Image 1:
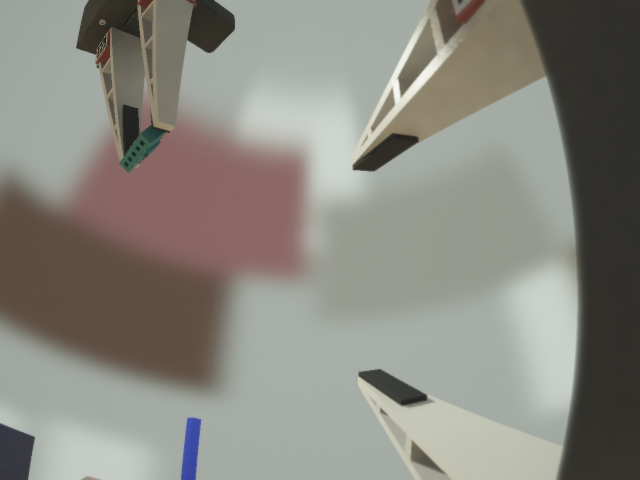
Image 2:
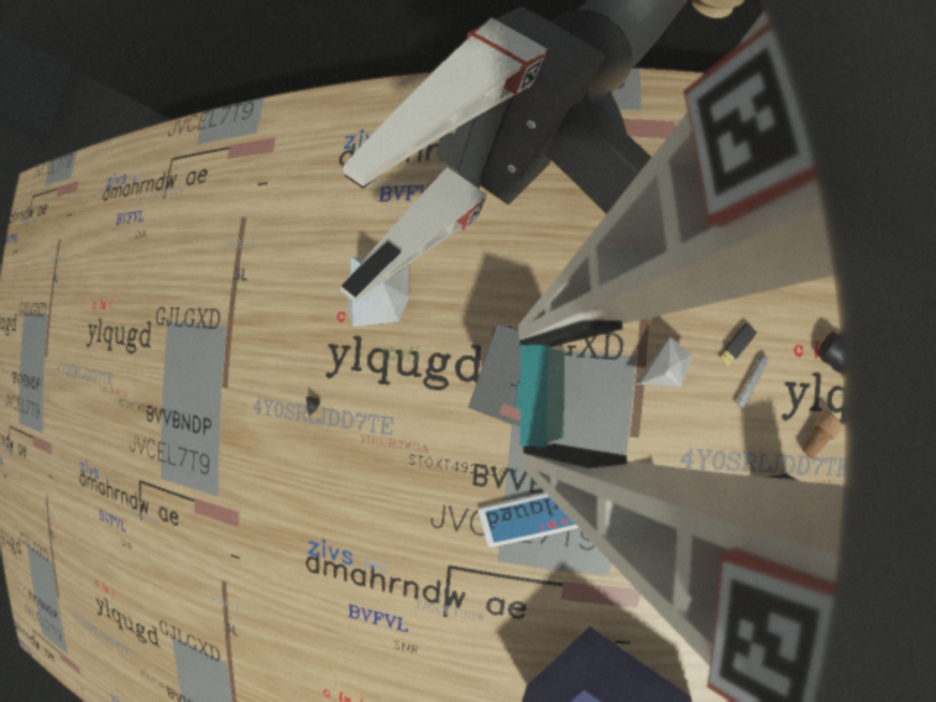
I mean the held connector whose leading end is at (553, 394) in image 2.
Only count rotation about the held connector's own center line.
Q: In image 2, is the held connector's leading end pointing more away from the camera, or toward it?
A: away
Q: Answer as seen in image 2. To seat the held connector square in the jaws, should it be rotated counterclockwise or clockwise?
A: counterclockwise
